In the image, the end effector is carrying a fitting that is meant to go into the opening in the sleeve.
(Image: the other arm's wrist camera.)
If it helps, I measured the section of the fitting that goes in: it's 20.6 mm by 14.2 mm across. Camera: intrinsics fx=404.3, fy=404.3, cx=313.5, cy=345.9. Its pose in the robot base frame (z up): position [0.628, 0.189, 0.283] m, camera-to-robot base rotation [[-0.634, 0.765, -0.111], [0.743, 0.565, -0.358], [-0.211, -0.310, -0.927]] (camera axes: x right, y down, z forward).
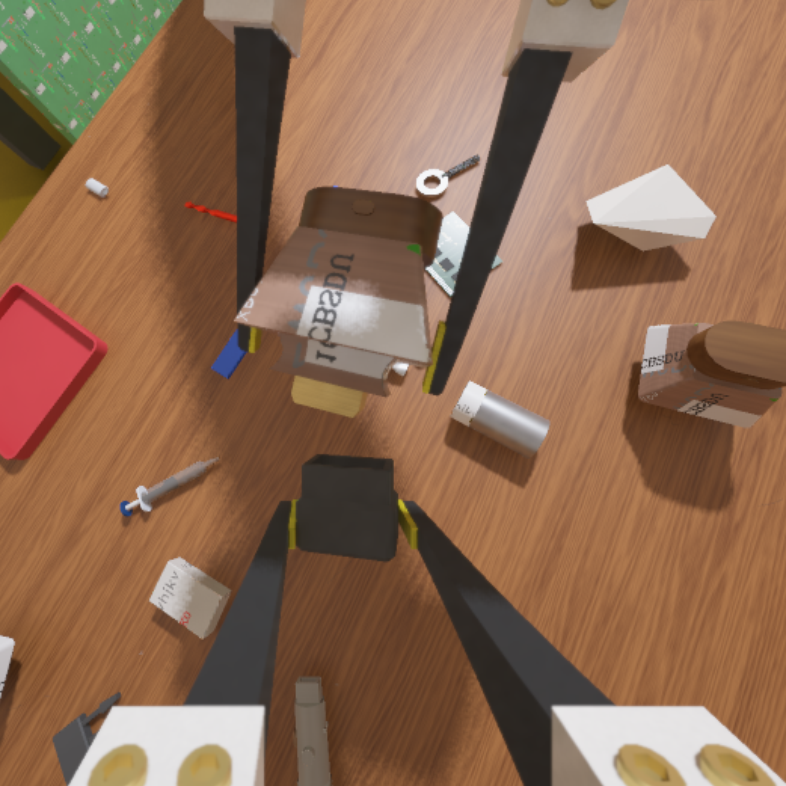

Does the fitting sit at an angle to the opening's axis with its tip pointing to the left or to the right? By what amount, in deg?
Left, 12°
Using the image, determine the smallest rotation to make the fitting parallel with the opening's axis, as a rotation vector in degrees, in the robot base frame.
[3, 1, 12]
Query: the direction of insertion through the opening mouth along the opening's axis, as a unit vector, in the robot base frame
[0.79, 0.58, -0.22]
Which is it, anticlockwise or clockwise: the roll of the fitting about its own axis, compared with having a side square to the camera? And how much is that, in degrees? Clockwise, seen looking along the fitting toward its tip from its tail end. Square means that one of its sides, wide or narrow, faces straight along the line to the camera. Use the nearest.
Clockwise, 11°
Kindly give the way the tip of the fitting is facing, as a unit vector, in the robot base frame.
[0.89, 0.39, -0.24]
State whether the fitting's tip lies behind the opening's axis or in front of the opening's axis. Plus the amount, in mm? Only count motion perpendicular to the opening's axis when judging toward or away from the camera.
Hard to tell from this view: somewhere between 8 mm in front and 2 mm behind. A closer look or another angle would help.
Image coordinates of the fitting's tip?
(327, 408)
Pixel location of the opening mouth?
(349, 461)
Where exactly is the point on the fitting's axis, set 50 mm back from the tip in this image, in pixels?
(362, 250)
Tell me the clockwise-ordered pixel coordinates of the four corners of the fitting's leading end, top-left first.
(294, 402), (305, 400), (358, 414), (352, 417)
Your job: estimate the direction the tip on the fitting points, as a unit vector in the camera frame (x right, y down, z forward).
[-0.22, 0.98, -0.02]
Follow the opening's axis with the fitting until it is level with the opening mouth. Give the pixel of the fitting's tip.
(326, 461)
